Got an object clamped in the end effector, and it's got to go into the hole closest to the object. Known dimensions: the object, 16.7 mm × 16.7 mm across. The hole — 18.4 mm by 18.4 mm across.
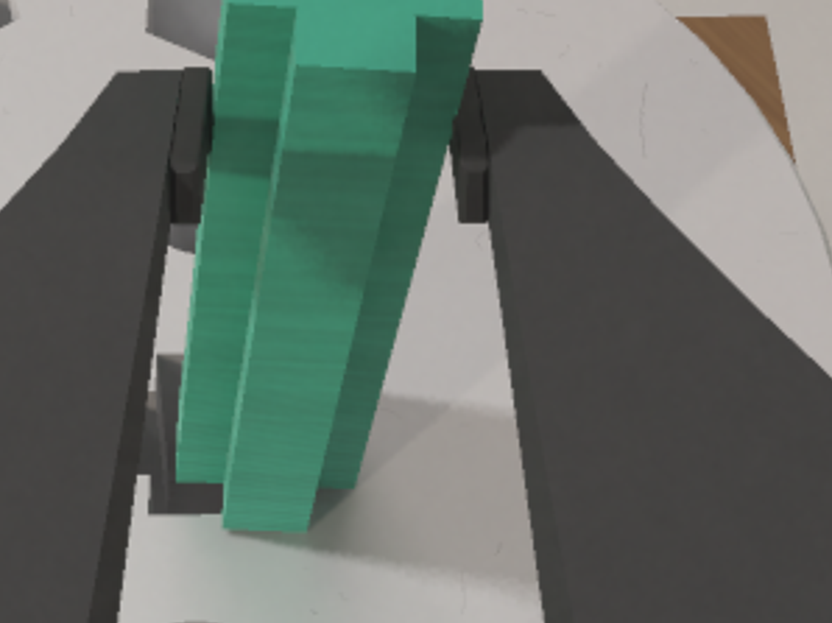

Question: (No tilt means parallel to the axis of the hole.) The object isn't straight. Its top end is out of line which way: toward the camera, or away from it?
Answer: toward

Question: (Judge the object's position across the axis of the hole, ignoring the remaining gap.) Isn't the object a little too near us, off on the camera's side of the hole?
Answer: Yes

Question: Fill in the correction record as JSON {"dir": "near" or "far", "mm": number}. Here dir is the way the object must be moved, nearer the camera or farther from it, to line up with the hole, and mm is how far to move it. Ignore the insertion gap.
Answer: {"dir": "far", "mm": 4}

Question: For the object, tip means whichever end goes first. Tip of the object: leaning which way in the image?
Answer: Left

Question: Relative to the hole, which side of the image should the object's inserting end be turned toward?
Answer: Right

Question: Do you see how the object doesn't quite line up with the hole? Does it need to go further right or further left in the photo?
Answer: It needs to go further left.
